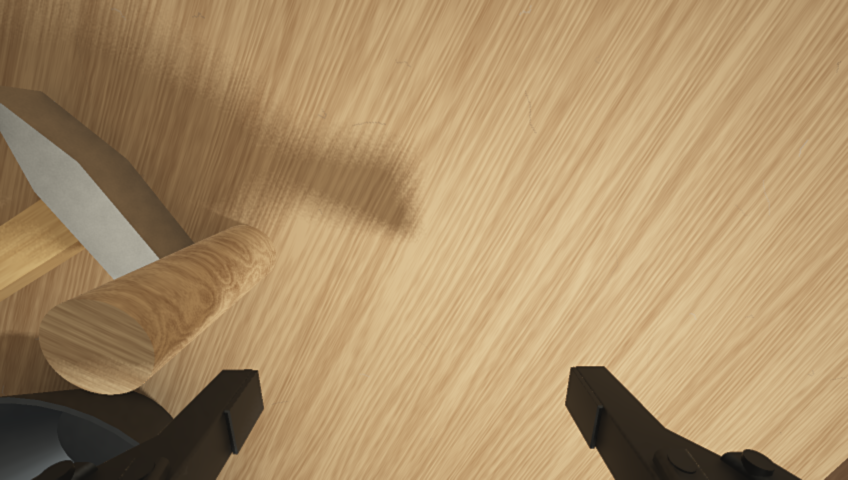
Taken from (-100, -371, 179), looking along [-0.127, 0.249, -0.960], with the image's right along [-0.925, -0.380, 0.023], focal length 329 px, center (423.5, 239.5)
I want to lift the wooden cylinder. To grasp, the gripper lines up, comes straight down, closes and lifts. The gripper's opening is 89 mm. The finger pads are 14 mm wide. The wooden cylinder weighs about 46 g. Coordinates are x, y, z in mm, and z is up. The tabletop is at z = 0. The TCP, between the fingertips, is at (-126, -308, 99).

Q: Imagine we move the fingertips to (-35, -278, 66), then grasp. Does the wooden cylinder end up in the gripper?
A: Yes.
